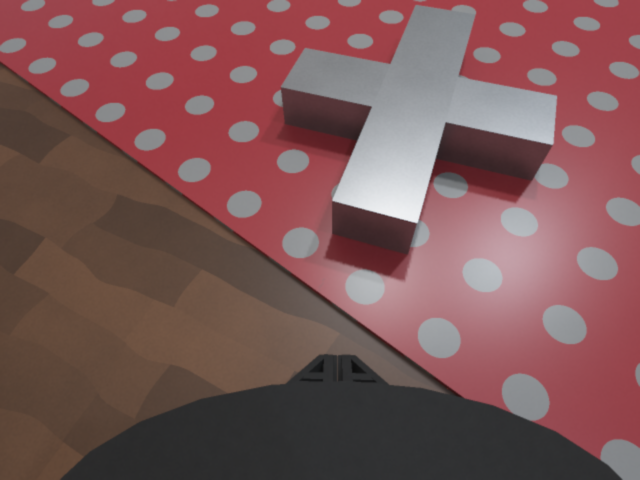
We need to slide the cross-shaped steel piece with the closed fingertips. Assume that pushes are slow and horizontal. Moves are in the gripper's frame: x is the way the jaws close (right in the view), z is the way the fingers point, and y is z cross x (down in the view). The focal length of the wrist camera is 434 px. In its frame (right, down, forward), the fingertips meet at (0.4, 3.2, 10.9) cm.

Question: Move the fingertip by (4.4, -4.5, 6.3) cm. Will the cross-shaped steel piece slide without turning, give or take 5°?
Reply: No.

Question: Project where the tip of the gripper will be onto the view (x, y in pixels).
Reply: (464, 148)

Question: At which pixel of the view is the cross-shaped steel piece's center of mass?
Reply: (412, 110)
